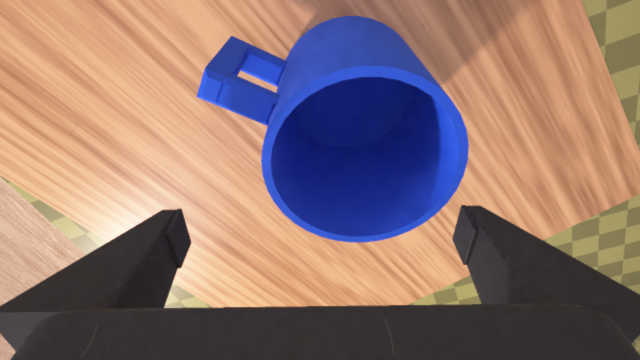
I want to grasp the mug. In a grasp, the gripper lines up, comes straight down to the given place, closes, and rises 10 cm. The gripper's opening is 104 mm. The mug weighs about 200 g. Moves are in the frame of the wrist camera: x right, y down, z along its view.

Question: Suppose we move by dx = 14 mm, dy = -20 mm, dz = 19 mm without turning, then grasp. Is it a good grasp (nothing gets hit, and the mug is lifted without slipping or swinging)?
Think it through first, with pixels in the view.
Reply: Open fingertips: [234, 174] and [470, 171]
Their height above the table: 63 mm
Way in: clear.
The fingers overlap it by 19 mm from their tips.
Width at the pads: 74 mm
Once gripped, the pads press on it about 10° from head-on.
Weight: about 200 g
Center of mass: [342, 110], 18 mm horizontally from the middle of where it's gripped
The pads can hold that.
Answer: Yes

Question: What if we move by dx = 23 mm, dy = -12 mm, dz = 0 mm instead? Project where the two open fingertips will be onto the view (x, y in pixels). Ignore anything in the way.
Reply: [247, 194] and [516, 191]

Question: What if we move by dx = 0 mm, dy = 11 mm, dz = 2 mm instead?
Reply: [188, 252] and [454, 249]

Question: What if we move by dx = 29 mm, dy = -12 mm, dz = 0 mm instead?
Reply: [261, 193] and [530, 190]

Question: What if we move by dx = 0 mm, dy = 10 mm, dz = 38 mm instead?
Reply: [215, 236] and [427, 233]

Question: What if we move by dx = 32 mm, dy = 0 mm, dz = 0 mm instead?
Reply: [269, 225] and [538, 222]

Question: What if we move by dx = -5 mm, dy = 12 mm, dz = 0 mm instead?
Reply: [173, 257] and [442, 253]

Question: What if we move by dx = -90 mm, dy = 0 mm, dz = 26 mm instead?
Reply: [10, 219] and [237, 216]

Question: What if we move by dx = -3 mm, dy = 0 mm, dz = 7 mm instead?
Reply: [184, 222] and [441, 219]
